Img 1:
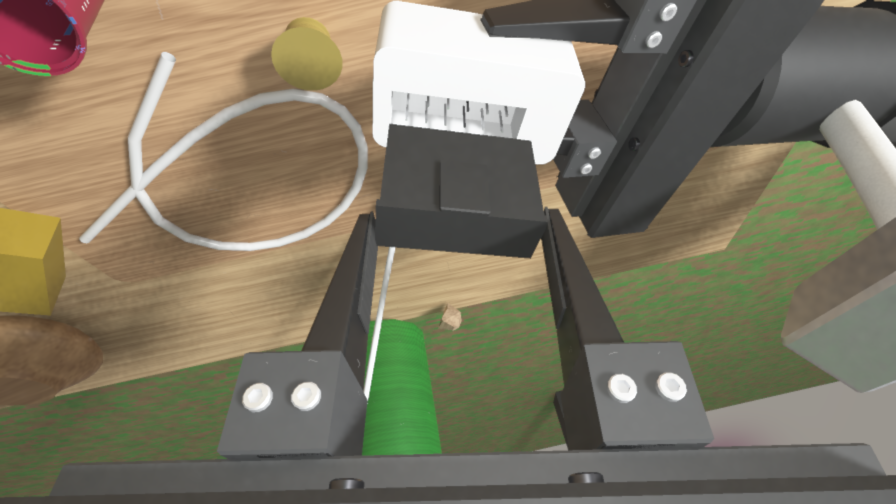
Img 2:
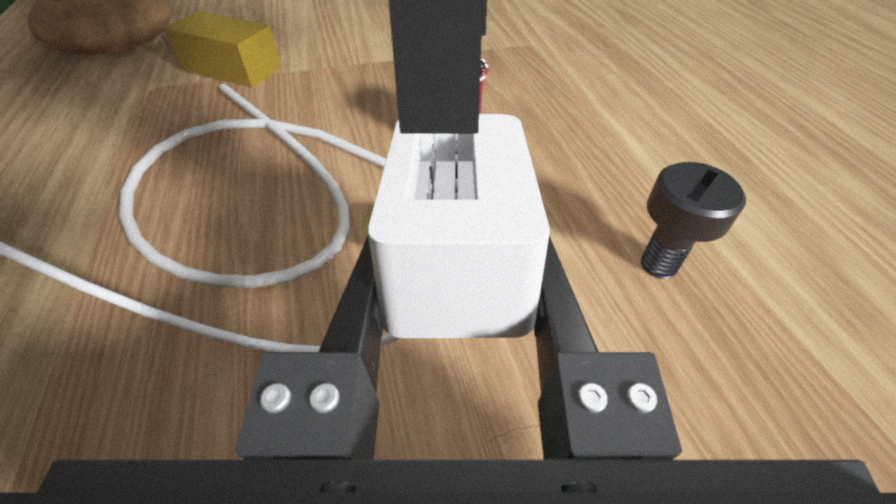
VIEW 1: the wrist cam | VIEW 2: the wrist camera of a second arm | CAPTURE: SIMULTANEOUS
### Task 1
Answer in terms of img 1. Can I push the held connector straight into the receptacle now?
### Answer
Yes. It's lined up and straight, so slide it straight in.

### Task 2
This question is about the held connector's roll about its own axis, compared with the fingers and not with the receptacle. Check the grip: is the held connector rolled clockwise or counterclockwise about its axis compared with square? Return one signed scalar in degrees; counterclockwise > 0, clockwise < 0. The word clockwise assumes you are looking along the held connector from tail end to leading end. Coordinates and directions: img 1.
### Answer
-10.3

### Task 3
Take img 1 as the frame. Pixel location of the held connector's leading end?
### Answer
(457, 151)

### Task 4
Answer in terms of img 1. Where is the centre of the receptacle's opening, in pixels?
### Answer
(456, 121)

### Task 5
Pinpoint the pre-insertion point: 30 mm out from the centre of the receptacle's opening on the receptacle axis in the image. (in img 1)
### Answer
(458, 193)

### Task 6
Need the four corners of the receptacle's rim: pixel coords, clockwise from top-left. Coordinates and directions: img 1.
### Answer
(391, 90), (527, 108), (513, 147), (389, 133)

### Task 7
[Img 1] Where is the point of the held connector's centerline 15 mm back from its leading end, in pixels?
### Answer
(458, 190)

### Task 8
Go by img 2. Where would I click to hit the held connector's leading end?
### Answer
(442, 97)

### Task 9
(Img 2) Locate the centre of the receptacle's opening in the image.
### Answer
(443, 155)

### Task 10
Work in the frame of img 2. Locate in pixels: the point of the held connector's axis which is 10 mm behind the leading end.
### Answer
(441, 48)

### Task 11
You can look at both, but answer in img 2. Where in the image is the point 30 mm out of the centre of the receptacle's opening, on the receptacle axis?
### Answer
(440, 14)

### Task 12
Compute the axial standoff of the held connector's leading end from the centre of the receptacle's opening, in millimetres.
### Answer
14

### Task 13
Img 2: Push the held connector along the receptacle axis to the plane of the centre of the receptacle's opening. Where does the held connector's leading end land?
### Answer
(443, 155)

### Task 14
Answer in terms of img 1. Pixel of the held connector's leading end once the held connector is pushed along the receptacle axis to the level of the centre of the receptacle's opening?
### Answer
(456, 121)

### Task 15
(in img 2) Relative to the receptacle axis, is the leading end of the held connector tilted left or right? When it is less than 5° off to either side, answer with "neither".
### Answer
neither
